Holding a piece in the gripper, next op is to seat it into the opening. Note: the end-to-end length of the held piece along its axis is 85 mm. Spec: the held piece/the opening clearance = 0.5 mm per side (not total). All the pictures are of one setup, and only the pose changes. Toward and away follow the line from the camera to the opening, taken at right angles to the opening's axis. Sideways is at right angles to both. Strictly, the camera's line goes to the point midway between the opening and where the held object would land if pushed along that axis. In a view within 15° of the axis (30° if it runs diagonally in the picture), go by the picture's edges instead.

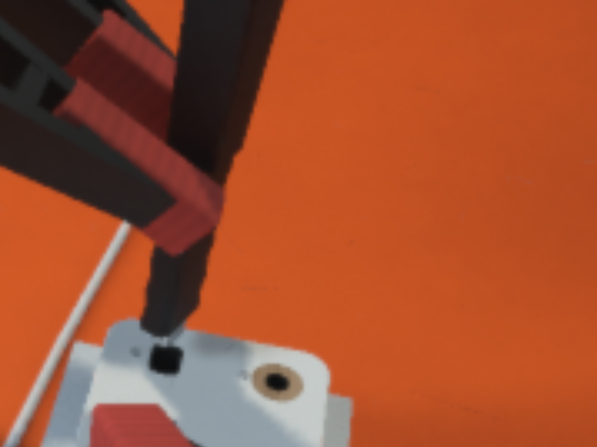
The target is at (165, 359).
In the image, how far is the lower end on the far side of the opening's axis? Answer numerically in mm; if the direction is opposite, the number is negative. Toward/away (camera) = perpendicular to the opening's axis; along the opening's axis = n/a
+2.1
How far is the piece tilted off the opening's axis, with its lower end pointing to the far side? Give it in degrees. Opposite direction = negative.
-2
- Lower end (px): (165, 333)
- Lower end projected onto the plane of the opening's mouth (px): (161, 350)

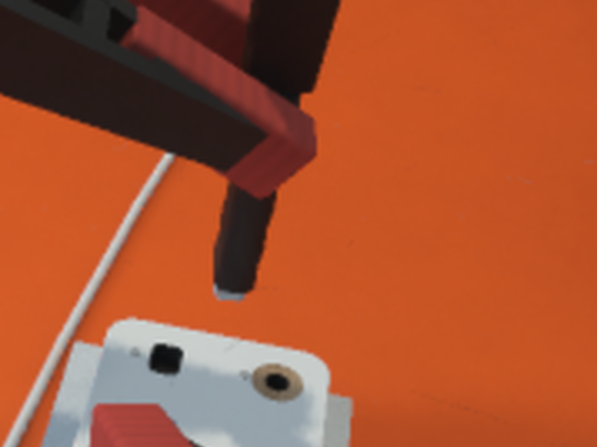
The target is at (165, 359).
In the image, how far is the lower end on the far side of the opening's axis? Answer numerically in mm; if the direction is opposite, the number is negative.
-0.3
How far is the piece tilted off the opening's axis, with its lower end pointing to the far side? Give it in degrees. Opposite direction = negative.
0
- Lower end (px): (229, 287)
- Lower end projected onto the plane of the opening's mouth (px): (207, 369)

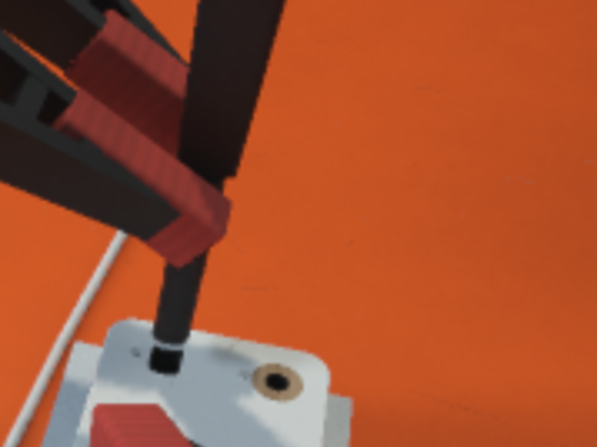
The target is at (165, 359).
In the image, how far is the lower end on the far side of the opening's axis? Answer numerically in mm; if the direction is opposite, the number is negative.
0.0
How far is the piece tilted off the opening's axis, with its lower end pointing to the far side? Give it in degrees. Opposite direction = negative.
0
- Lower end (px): (170, 336)
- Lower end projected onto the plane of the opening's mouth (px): (165, 359)
